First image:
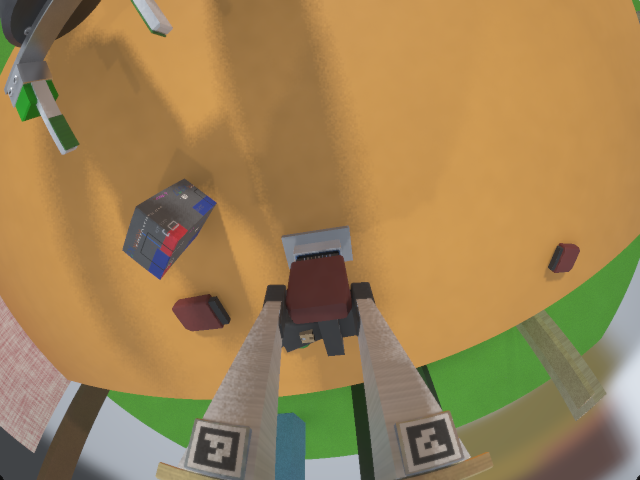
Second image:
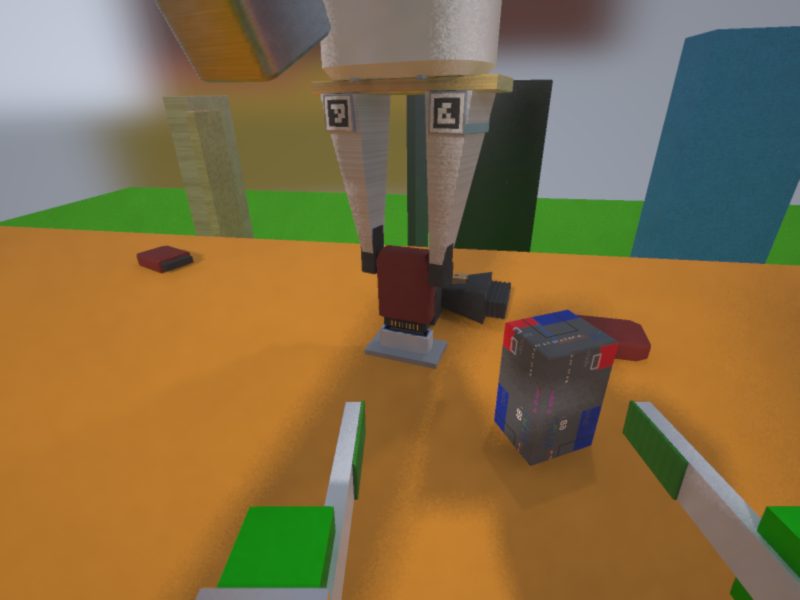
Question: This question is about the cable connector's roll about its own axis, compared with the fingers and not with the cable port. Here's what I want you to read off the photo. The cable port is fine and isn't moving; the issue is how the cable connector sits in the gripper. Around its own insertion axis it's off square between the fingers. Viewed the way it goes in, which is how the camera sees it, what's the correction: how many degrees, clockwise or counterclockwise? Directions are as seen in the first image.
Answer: 7.9 degrees clockwise

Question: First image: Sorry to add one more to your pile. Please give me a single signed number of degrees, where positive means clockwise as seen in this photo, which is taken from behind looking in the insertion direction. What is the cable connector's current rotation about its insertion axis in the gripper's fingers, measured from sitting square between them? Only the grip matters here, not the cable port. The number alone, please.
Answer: -7.9
